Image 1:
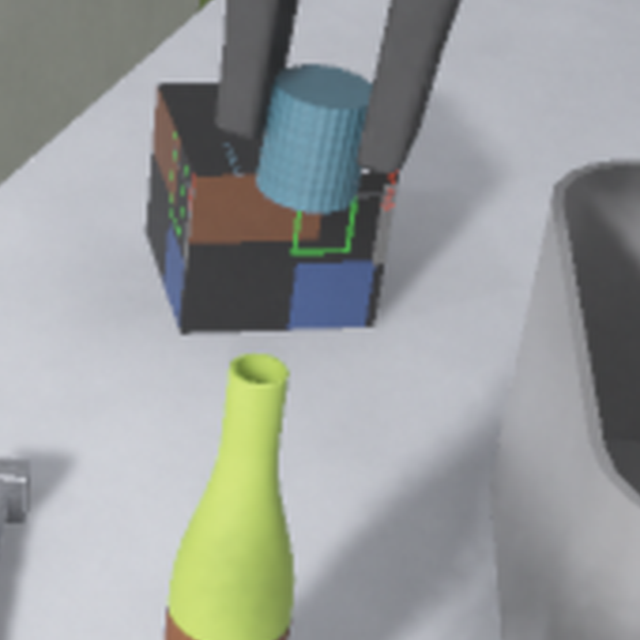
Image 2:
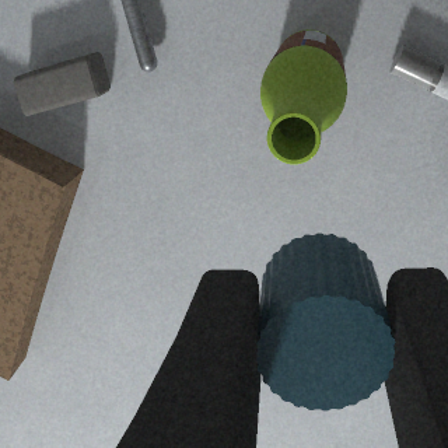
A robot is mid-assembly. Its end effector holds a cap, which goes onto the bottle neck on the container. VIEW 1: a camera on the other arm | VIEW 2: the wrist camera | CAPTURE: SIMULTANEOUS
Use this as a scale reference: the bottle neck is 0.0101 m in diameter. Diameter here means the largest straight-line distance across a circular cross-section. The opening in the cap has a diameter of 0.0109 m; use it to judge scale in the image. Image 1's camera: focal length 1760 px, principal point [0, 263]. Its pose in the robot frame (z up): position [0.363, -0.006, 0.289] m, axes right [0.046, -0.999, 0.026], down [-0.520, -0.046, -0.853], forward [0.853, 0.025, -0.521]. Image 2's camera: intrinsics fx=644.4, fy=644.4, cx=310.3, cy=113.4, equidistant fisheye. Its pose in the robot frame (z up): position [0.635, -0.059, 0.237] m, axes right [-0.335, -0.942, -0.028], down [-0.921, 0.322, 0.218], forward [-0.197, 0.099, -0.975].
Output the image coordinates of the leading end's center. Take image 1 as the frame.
[306, 187]

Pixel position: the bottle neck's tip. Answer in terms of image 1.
[259, 369]

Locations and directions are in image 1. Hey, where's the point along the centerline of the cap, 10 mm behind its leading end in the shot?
[318, 128]

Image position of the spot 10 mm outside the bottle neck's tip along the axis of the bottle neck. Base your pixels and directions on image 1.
[265, 319]

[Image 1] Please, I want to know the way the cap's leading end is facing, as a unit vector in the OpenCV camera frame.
[-0.08, 0.85, 0.52]

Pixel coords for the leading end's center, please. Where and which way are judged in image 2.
[319, 285]

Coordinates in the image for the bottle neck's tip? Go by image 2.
[293, 138]

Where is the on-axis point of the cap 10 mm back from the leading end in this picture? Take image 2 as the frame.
[323, 324]

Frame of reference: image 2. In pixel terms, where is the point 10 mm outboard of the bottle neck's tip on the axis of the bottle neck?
[290, 153]

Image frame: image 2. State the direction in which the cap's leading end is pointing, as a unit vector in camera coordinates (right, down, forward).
[-0.03, -0.20, 0.98]

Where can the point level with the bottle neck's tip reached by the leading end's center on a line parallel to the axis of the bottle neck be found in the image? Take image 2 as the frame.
[322, 185]

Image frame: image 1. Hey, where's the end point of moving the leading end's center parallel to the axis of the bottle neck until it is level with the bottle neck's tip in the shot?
[277, 406]

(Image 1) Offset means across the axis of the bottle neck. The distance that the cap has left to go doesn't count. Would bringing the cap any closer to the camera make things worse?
Yes

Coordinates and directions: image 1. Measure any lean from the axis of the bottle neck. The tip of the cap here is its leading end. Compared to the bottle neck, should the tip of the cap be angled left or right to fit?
Right.
